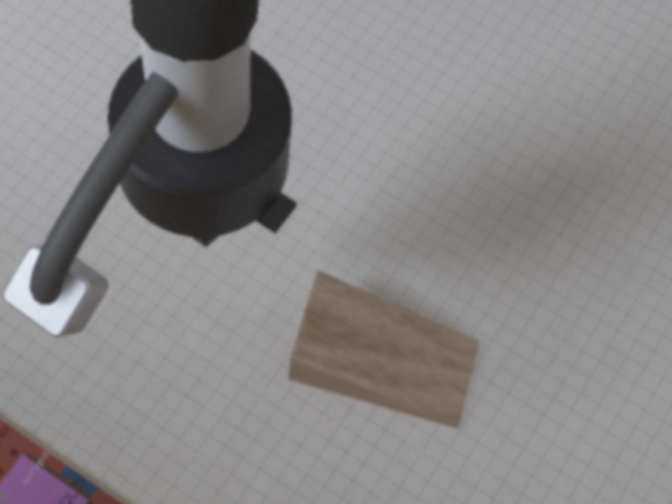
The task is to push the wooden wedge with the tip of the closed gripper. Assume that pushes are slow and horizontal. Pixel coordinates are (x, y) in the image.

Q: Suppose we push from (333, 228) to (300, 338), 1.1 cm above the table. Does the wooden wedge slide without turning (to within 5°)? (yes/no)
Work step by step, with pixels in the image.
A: In the image, it goes mostly down.
The center of mass is at (361, 346).
The push's line passes left of the center of mass.
Pushing down, left of the center of mass, turns it counterclockwise.
Answer: no
